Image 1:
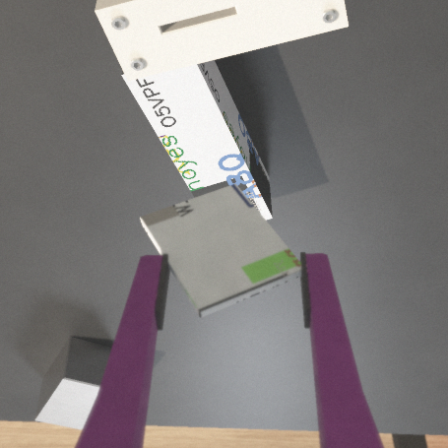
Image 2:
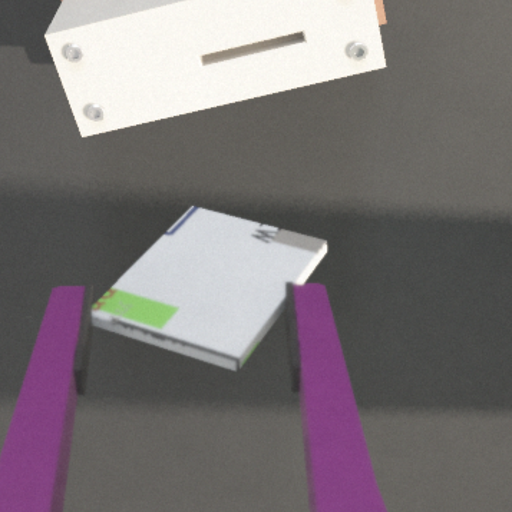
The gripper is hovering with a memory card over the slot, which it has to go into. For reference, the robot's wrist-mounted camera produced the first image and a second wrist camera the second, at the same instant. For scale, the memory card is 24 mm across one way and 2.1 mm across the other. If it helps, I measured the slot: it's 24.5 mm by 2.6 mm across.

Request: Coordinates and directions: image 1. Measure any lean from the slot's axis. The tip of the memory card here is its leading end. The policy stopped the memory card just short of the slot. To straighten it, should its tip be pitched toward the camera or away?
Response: Its tip should be pitched toward the camera.
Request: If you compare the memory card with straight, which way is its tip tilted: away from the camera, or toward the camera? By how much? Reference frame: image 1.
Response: Away from the camera, 6.3 degrees
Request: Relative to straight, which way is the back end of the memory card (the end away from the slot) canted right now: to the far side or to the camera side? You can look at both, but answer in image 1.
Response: Camera side
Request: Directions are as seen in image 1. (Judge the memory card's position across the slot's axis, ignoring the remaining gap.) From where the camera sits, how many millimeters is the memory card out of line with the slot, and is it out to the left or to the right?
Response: 1 mm, to the left
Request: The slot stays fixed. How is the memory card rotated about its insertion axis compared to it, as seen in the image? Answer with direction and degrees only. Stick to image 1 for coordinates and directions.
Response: clockwise 14.5 degrees
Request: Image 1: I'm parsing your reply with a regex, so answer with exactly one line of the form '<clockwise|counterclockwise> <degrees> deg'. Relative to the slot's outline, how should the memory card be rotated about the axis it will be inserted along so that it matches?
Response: counterclockwise 14.5 deg
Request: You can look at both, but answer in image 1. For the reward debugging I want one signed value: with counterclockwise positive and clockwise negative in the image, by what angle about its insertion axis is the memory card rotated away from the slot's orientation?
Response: -14.5°
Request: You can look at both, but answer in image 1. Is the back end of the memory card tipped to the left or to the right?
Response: right
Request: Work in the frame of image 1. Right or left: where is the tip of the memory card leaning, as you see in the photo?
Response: left
